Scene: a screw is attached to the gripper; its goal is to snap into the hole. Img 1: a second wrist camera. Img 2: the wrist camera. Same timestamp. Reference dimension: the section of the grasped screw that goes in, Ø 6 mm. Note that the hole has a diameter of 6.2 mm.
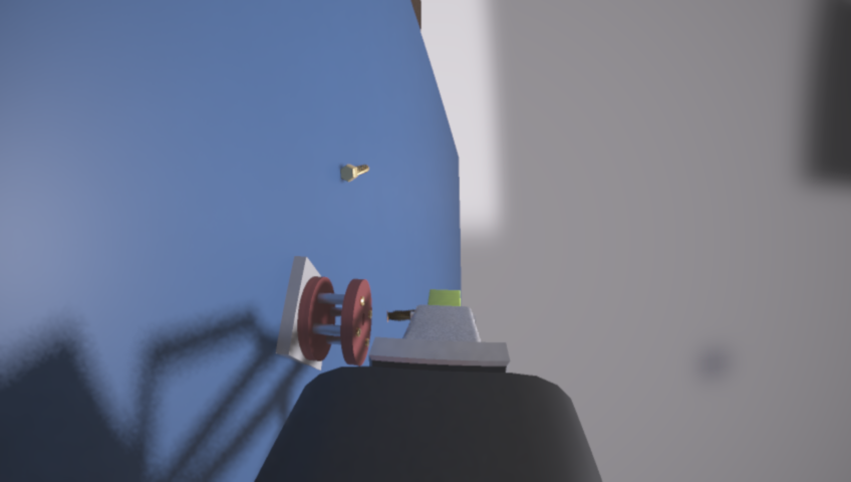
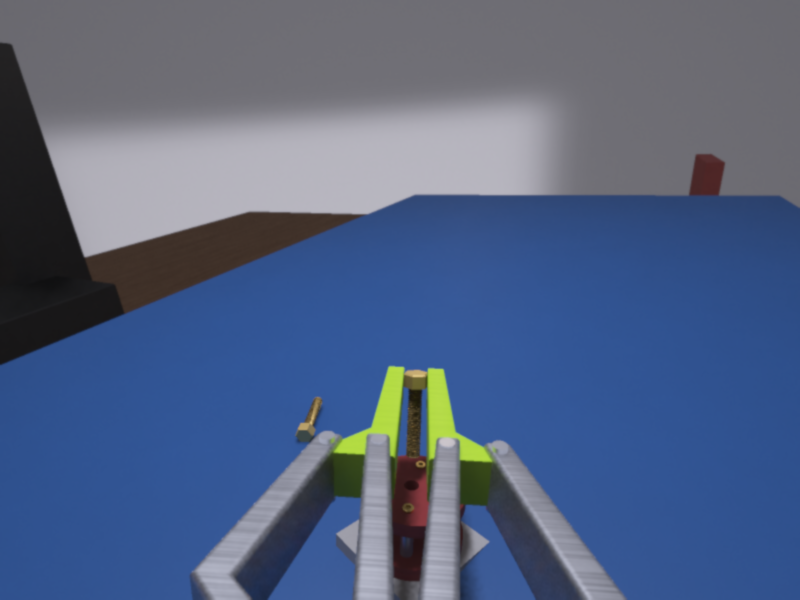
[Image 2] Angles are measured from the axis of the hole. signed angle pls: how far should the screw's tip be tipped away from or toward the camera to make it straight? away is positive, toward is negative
+12°
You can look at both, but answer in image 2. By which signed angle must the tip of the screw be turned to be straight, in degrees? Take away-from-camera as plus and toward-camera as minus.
+12°
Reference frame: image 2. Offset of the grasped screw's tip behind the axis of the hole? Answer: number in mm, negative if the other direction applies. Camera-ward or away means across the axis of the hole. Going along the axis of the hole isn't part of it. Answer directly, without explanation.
5.0
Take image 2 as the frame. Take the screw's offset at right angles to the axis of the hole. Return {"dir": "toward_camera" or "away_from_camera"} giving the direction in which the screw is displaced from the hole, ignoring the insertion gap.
{"dir": "away_from_camera"}
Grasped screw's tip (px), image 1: (387, 316)
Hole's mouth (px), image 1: (363, 319)
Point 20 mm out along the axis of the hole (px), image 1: (404, 322)
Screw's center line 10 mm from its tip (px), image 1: (407, 315)
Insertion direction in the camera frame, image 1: [-1.00, -0.04, 0.04]
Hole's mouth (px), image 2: (411, 485)
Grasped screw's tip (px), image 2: (412, 455)
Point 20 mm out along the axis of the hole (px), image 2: (413, 442)
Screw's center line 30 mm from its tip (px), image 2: (415, 383)
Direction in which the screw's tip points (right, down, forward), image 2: [-0.04, 1.00, 0.07]
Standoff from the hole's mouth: 10.6 mm
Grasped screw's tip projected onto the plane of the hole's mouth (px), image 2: (411, 477)
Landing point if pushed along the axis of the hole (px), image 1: (365, 314)
